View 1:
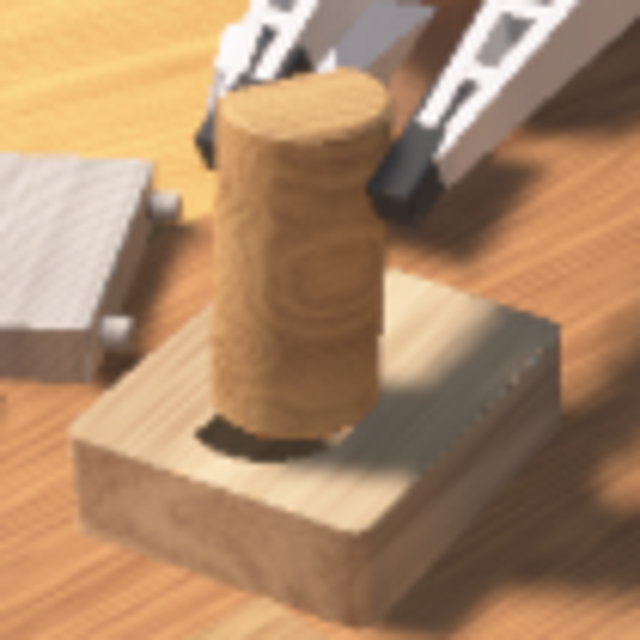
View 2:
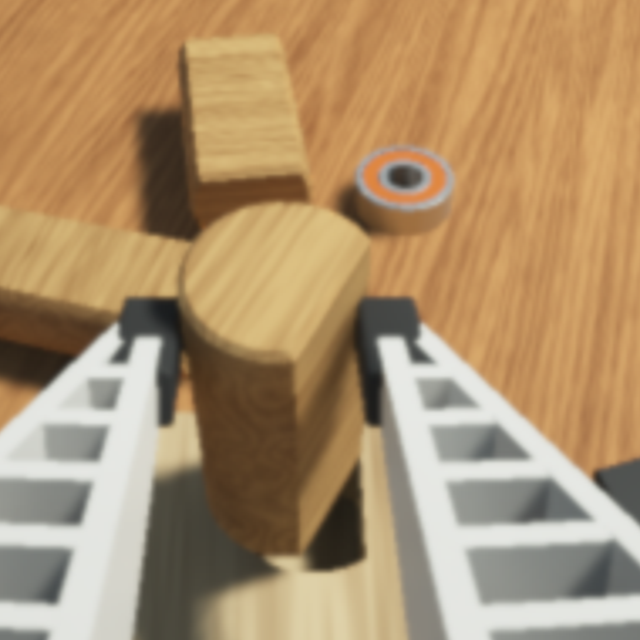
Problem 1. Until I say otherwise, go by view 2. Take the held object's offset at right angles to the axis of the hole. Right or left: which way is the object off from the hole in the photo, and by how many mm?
Left, 4.6 mm

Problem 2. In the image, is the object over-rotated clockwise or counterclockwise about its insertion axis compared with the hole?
clockwise

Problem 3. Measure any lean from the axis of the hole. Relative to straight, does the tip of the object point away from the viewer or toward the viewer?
away
